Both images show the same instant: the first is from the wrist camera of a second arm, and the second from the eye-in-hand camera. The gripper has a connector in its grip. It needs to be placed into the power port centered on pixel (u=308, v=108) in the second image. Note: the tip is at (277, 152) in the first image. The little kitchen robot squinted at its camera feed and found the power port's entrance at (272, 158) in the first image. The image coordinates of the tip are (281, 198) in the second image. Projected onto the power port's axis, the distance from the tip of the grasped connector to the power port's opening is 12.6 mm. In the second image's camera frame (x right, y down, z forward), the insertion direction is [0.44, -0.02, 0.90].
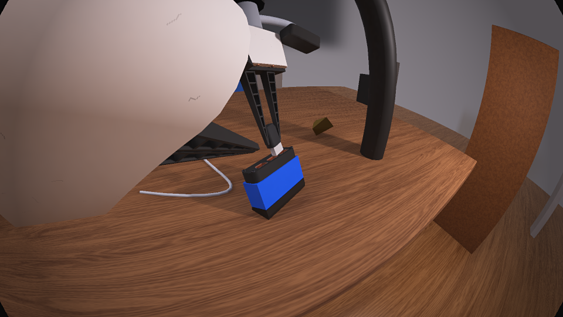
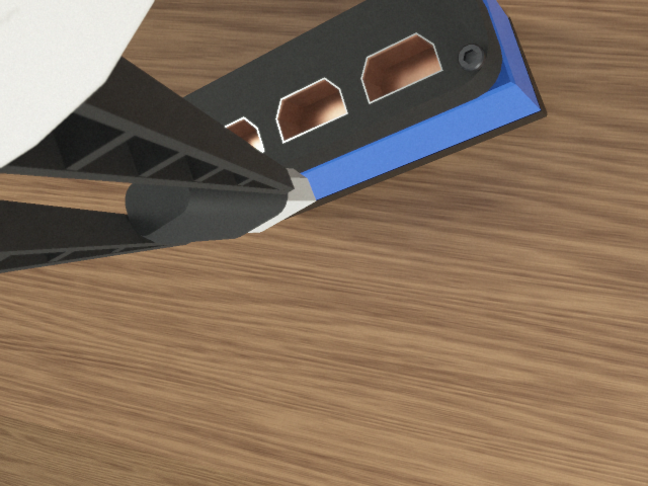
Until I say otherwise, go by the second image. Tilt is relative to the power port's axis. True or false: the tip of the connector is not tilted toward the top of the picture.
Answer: False

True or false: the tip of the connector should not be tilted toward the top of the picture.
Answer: True

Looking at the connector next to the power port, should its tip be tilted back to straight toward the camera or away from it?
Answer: Its tip should be tilted back away from the camera.

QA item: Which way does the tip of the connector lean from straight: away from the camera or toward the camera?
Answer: The tip leans 6° toward the camera.

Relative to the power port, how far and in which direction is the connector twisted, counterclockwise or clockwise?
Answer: It's twisted 5° counterclockwise.

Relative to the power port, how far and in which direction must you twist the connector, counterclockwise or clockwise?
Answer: Twist it 5° clockwise.

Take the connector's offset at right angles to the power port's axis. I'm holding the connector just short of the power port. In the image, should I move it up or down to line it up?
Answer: up

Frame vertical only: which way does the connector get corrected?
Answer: Toward the top
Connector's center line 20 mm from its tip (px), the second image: (232, 198)
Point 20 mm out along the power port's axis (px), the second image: (272, 96)
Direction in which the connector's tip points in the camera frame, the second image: [0.54, -0.06, 0.84]
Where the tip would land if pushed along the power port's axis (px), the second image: (303, 200)
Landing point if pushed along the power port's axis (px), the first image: (279, 160)

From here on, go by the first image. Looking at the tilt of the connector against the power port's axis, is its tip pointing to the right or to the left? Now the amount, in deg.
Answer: 5° right

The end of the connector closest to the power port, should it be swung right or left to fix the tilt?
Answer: It should be swung left.
